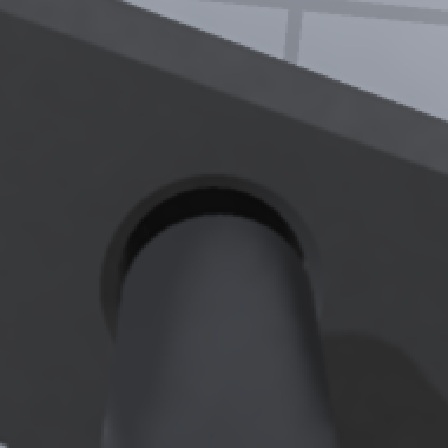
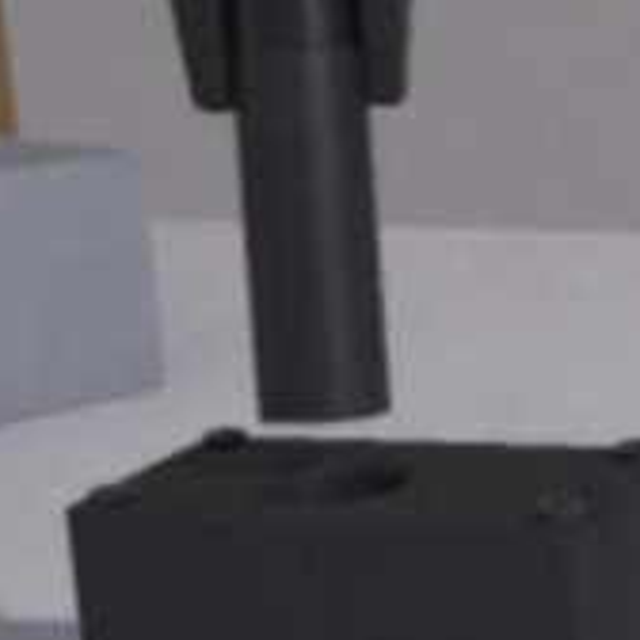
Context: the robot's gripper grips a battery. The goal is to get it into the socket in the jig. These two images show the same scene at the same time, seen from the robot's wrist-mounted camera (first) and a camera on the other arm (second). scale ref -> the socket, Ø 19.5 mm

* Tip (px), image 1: [217, 306]
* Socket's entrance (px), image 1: [212, 286]
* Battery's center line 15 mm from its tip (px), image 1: [218, 380]
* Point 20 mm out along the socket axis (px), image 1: [212, 348]
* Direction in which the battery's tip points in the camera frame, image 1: [-0.05, -0.14, 0.99]
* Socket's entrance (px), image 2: [335, 481]
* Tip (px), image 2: [325, 417]
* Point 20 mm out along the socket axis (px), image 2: [323, 345]
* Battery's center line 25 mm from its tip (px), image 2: [312, 242]
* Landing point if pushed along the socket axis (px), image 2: [331, 483]
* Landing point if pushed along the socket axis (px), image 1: [217, 278]
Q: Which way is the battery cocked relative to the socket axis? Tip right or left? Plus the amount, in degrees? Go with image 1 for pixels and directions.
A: 0°
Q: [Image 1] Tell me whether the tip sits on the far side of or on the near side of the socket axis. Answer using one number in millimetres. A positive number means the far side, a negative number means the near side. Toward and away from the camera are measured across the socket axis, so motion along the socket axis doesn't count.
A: -1
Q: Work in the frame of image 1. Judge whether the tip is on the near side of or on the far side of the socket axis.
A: Near side
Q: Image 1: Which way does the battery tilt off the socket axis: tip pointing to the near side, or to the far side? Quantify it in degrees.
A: Near side, 8°
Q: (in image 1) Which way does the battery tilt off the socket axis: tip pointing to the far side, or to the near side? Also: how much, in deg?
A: Near side, 8°
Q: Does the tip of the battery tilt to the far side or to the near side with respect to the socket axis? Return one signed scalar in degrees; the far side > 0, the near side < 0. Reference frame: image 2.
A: -8
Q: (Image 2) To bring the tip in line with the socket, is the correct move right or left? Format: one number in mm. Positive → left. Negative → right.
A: -1
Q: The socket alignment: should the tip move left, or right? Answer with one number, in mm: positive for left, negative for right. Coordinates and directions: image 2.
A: -1
